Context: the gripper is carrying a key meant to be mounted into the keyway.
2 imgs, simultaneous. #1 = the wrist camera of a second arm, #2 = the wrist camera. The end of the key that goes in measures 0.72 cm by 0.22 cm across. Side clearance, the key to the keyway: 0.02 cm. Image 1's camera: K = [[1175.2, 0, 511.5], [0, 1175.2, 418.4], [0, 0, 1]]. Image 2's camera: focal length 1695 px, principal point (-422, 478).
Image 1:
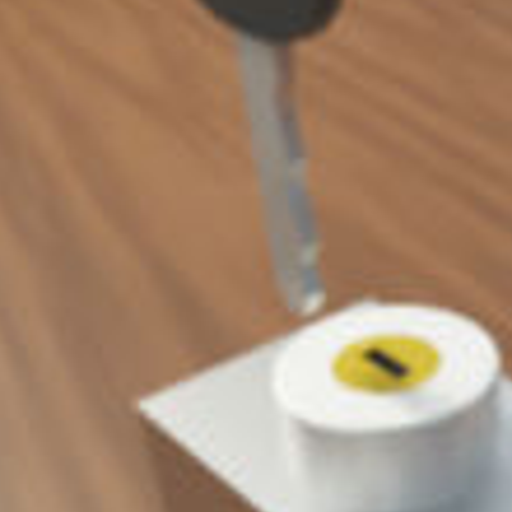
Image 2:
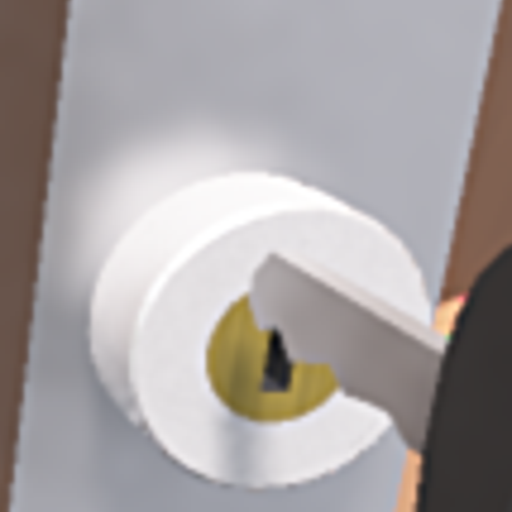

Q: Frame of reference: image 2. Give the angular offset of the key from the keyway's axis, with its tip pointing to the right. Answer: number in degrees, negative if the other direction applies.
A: 0
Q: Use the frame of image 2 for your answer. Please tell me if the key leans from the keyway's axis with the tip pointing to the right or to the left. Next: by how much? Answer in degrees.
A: 0°
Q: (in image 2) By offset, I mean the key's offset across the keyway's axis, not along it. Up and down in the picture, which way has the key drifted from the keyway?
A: Up
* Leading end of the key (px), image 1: (305, 309)
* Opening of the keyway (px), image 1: (386, 362)
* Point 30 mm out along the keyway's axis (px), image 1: (358, 115)
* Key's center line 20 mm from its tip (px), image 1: (279, 144)
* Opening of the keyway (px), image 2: (281, 351)
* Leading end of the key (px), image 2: (264, 285)
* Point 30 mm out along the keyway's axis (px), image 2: (450, 475)
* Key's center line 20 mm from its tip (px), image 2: (373, 357)
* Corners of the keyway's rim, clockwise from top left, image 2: (273, 309), (303, 310), (288, 393), (259, 392)
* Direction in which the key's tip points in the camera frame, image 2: [-0.01, -0.36, 0.93]
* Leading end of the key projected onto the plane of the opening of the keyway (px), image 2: (235, 266)
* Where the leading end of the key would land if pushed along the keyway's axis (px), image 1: (312, 355)
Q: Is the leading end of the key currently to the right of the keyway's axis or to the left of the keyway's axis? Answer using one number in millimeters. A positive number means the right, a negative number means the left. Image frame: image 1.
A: -8.5
